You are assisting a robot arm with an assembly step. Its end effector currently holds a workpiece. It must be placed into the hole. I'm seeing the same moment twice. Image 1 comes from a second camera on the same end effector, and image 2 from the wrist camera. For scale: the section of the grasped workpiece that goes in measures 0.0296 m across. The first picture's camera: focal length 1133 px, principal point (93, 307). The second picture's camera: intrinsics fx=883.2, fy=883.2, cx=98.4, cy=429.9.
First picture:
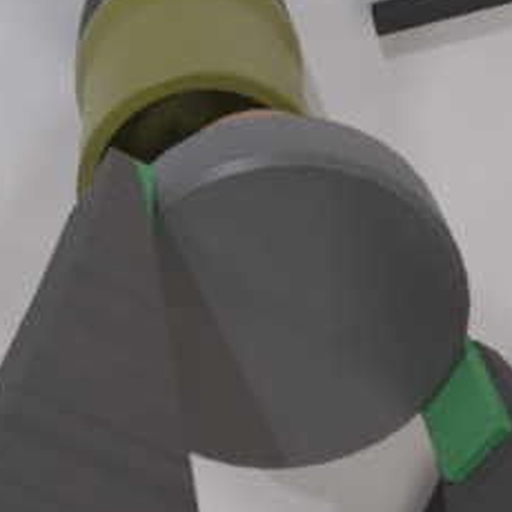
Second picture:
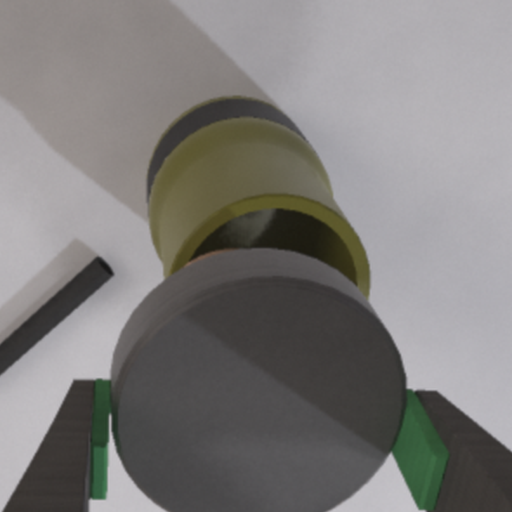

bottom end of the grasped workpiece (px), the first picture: (258, 197)
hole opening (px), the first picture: (202, 192)
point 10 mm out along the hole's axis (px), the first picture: (206, 225)
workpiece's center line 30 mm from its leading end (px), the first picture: (277, 310)
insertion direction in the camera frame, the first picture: [0.03, -0.52, 0.85]
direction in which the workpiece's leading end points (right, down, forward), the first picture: [0.05, -0.51, 0.86]
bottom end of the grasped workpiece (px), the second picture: (228, 319)
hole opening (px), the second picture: (267, 294)
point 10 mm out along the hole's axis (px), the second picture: (276, 318)
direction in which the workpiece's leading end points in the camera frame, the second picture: [0.00, -0.52, 0.86]
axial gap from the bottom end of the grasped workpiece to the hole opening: 1.8 mm
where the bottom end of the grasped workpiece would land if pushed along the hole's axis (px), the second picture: (227, 314)
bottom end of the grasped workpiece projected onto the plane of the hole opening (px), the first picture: (257, 191)
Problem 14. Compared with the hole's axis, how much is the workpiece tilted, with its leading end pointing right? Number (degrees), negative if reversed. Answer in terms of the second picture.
-1.5
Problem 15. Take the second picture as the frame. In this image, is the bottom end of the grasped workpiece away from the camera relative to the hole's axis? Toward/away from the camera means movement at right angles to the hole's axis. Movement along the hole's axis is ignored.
yes
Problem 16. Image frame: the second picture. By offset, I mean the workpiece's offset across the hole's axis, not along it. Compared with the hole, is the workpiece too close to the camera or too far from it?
Too far
